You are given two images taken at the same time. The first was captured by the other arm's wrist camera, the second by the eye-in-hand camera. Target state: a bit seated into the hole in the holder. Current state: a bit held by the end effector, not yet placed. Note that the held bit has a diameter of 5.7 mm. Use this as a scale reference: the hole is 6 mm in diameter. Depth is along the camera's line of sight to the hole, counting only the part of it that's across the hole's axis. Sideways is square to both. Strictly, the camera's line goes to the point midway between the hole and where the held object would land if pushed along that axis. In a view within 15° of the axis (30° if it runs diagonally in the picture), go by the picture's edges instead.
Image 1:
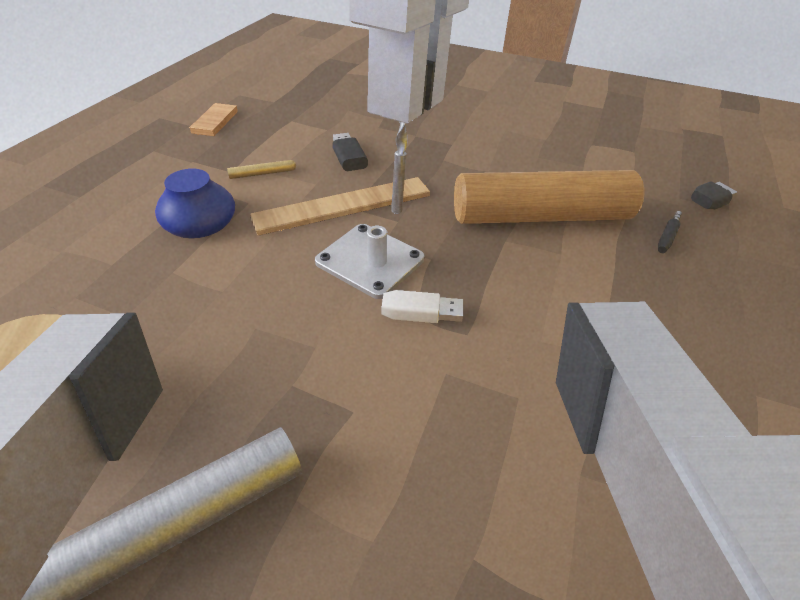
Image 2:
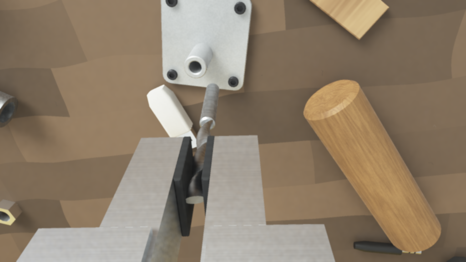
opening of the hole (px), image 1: (377, 231)
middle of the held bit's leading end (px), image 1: (396, 211)
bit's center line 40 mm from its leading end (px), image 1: (401, 137)
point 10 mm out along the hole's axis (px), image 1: (376, 215)
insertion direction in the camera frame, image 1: [-0.03, 0.70, 0.71]
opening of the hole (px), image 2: (195, 67)
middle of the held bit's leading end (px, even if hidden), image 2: (212, 88)
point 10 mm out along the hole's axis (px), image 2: (190, 75)
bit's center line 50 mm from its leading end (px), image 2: (202, 151)
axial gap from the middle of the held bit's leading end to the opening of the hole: 9.5 mm
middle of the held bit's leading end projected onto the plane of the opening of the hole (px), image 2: (215, 80)
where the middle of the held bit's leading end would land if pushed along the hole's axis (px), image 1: (396, 226)

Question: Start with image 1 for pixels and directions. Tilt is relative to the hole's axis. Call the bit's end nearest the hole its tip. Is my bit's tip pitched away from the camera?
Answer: No.

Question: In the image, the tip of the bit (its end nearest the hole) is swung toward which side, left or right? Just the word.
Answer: left

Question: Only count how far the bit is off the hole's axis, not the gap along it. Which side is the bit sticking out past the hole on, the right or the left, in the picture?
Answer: right

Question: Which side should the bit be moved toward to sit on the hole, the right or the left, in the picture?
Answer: left

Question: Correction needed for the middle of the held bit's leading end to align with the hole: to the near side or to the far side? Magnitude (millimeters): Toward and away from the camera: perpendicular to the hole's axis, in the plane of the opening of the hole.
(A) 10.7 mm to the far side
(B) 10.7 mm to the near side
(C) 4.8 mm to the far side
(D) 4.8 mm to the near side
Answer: D

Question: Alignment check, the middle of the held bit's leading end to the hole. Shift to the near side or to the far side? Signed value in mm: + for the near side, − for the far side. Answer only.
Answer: +4.8
